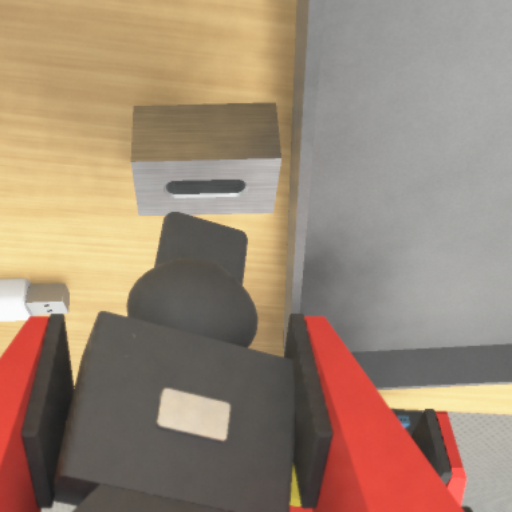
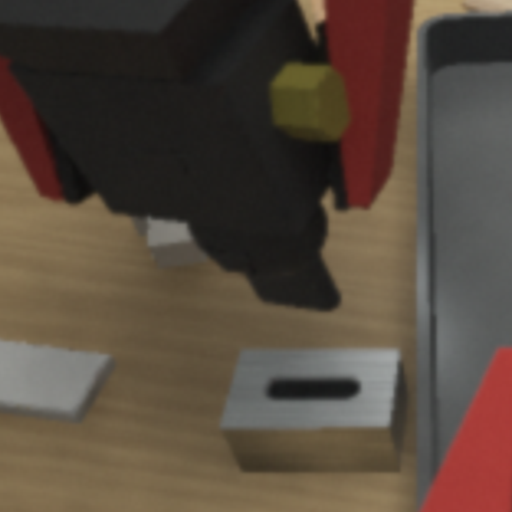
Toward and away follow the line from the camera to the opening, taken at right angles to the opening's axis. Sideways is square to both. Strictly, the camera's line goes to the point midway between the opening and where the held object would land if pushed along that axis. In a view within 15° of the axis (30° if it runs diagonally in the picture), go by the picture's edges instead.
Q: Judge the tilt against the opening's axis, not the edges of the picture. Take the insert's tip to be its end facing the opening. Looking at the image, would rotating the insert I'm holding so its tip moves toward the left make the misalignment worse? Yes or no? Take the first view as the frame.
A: No
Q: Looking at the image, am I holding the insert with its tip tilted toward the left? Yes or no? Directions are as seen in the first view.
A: No
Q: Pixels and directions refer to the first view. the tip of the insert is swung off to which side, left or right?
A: right
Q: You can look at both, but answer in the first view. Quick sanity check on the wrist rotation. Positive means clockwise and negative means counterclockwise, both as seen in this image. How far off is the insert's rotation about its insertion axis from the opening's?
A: 18°
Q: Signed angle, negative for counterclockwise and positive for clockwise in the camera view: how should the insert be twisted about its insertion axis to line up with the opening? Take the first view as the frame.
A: -18°
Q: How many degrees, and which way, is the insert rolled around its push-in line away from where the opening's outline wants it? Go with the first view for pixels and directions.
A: 18° clockwise.
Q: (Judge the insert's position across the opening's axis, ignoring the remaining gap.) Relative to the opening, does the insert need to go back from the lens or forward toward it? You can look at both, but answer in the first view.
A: Back from the lens, 8 mm.
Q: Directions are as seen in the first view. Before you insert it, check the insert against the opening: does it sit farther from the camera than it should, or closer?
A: Closer
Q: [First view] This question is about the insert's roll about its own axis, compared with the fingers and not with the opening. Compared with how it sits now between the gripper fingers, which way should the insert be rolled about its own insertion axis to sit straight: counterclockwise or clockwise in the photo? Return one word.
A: counterclockwise
